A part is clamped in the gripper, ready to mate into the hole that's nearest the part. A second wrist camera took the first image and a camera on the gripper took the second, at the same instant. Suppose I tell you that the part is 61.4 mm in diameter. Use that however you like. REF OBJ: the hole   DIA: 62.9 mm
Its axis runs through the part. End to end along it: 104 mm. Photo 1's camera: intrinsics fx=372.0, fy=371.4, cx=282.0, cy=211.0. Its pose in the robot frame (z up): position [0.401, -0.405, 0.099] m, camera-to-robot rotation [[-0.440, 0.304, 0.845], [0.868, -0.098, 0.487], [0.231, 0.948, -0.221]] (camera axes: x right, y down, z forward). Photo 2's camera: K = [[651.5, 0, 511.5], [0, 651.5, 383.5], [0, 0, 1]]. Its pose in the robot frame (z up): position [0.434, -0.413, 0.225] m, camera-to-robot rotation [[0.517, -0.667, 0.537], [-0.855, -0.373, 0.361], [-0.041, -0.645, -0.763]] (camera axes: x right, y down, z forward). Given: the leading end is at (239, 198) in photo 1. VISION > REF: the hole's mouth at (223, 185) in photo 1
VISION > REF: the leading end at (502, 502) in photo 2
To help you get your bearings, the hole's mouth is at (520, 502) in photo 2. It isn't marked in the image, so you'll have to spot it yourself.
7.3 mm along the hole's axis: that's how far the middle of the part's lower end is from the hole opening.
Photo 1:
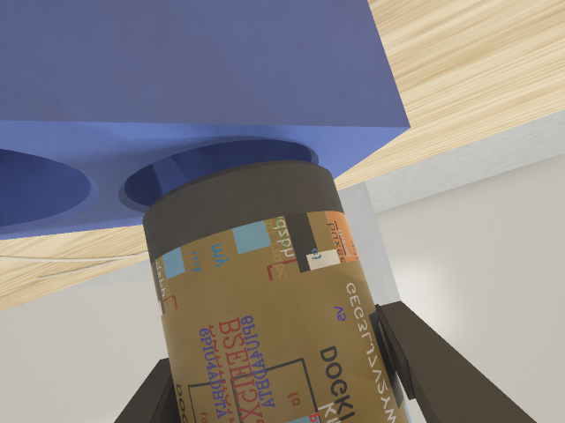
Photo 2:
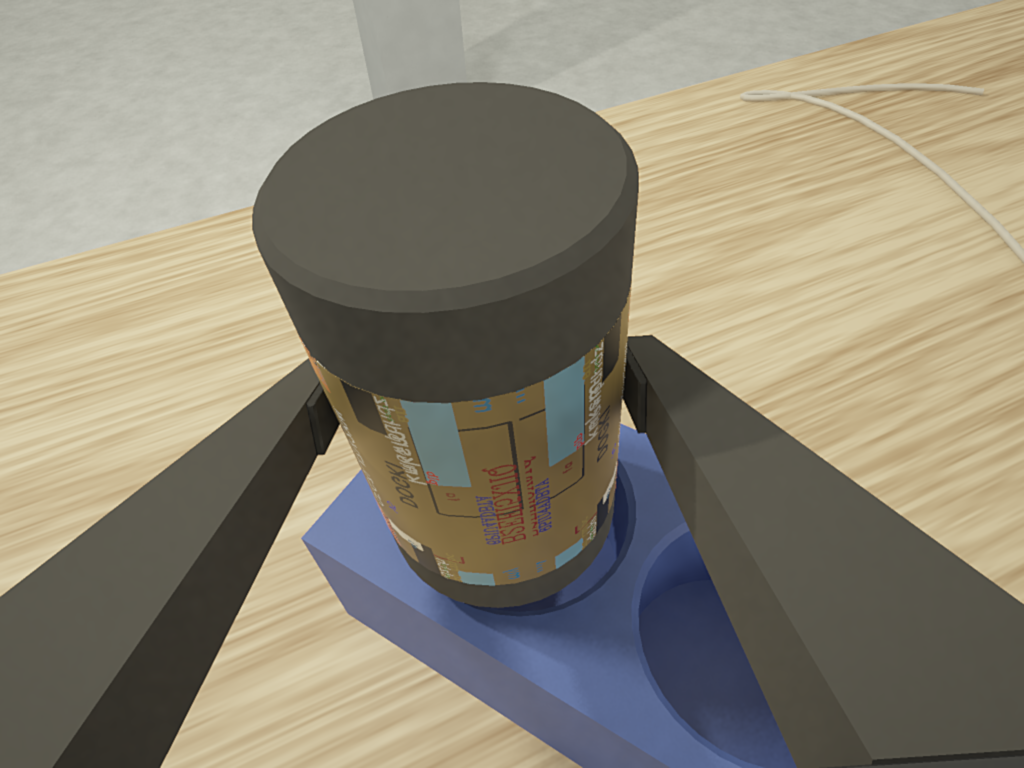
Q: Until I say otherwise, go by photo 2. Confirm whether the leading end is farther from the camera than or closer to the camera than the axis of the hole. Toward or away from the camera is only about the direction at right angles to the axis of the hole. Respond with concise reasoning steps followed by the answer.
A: Photo 2: leading end at (502, 502), hole at (520, 502)
Photo 1: leading end at (239, 198), hole at (223, 185)
Let g be the gap along the axis, d the offset away from photo 2's camera, and s the offset to the right in photo 2
s ≈ -5.1 mm
In photo 2 it looks 0.4 mm out along the axis: 0.5 g + 0.87 d + 0.02 s = 0.4
In photo 1 it looks 5.4 mm out along the axis: 0.95 g + 0.31 d + 0.07 s = 5.4
Solving: g = 7.2 mm, d = -3.6 mm
=> Closer
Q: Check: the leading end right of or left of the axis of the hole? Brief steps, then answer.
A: Leading end at (502, 502), hole at (520, 502)
Gap along the axis ≈ 7.3 mm
Pushed straight in, it lands at (503, 515)
Its miss has a component of 17.7 px left
Scale that way ≈ 3.45 px/mm
Offset = 17.7 / 3.45 = 5.1 mm
=> Left
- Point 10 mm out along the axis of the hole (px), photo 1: (229, 212)
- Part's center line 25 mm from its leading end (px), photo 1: (259, 273)
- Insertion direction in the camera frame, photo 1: [-0.23, -0.95, 0.22]
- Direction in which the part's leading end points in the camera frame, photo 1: [-0.27, -0.94, 0.22]
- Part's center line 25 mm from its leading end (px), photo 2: (493, 452)
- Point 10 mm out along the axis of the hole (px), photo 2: (519, 484)
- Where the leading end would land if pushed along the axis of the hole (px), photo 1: (235, 178)
